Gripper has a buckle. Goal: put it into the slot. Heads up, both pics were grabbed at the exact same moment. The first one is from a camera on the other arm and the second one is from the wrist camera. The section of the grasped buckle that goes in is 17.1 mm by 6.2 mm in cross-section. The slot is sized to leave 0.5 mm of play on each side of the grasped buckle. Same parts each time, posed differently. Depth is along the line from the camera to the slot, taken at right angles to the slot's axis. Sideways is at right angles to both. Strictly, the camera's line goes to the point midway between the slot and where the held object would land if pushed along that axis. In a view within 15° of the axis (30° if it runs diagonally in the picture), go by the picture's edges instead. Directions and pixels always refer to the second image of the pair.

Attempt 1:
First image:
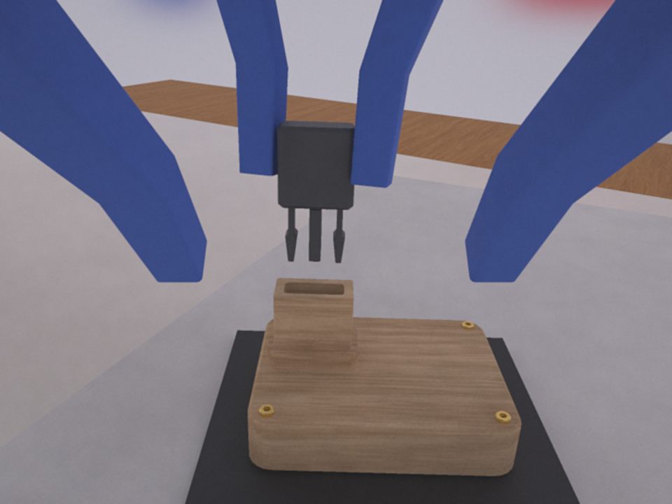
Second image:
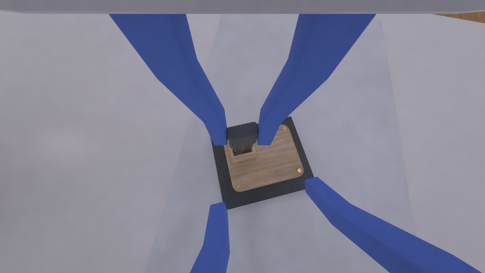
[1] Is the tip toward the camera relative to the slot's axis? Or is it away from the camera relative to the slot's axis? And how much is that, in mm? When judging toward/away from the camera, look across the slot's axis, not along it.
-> 0.2 mm away

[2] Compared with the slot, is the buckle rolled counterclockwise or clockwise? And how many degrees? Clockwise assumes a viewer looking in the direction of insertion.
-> 0 degrees

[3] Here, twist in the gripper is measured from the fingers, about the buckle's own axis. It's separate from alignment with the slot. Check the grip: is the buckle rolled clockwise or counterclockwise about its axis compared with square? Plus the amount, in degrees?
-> 14 degrees counterclockwise

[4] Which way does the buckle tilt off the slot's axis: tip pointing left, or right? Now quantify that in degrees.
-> 0 degrees
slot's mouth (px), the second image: x=242, y=150
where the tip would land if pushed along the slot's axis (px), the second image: x=242, y=150
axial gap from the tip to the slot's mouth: 10.0 mm

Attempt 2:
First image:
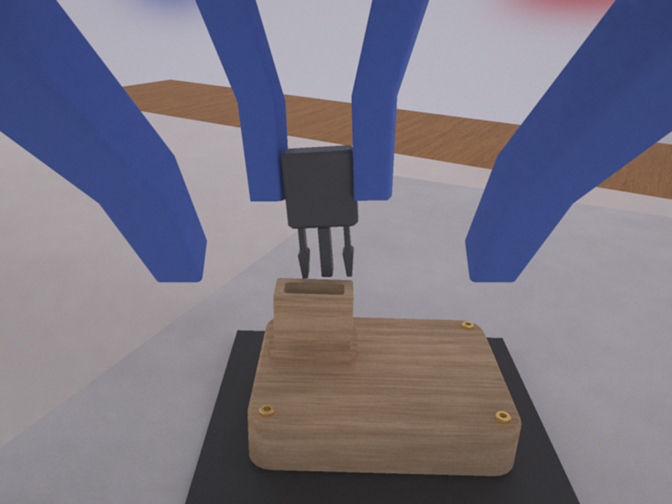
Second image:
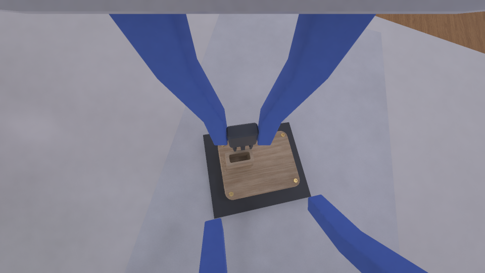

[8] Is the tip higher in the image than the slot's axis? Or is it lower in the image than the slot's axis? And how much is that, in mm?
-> 8.7 mm higher

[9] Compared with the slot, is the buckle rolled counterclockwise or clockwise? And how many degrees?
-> 3 degrees clockwise

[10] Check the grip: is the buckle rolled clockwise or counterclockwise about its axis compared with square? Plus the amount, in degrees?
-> 9 degrees counterclockwise

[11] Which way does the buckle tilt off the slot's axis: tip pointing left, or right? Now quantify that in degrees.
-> 6 degrees right
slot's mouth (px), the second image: x=239, y=157
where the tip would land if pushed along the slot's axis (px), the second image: x=242, y=147
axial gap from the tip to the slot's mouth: 1.1 mm

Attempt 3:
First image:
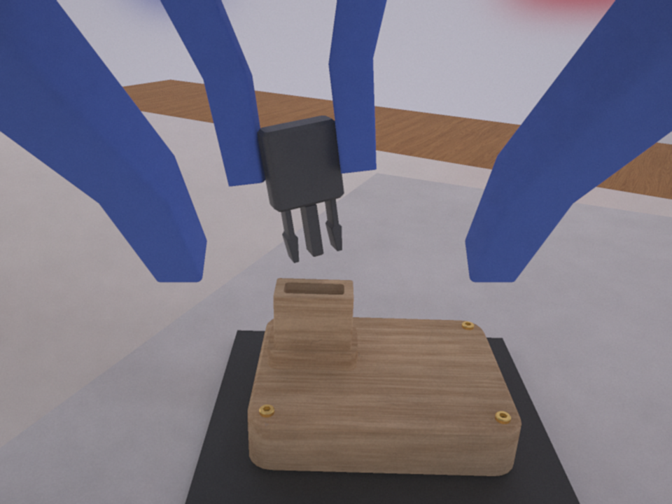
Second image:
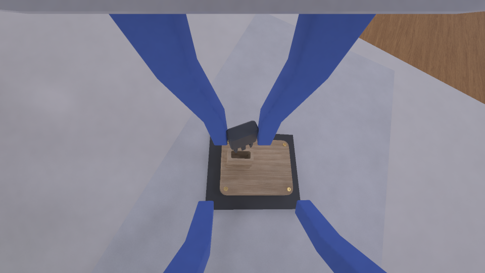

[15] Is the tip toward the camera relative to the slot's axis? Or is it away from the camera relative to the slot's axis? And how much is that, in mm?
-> 3.8 mm away

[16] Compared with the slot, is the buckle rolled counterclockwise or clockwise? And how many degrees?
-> 21 degrees counterclockwise

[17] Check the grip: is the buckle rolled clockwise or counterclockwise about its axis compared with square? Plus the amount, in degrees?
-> 21 degrees counterclockwise

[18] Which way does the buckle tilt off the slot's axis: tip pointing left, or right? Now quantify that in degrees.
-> 7 degrees right
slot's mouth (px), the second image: x=240, y=154
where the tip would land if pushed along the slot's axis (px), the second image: x=240, y=150
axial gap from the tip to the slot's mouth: 9.8 mm

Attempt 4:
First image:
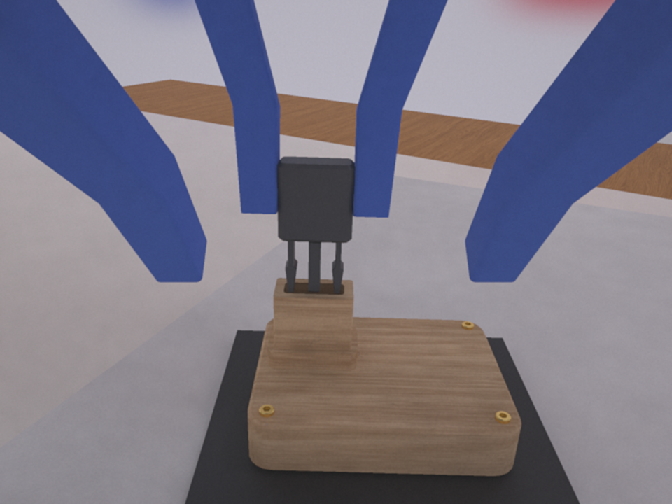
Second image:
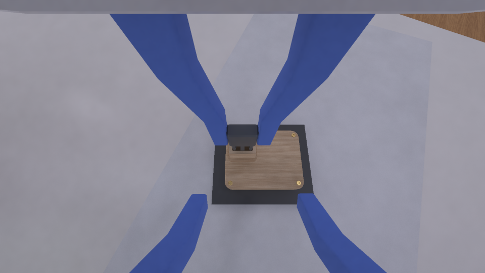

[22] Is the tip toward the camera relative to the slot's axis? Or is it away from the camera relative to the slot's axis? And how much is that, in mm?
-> 0.0 mm

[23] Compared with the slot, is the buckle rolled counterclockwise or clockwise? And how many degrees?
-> 0 degrees

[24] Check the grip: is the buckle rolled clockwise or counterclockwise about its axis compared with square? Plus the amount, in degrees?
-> 0 degrees

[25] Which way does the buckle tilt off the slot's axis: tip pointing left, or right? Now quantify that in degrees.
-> 0 degrees
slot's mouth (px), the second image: x=242, y=147
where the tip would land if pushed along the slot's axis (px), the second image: x=242, y=147
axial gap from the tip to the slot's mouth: 0.2 mm
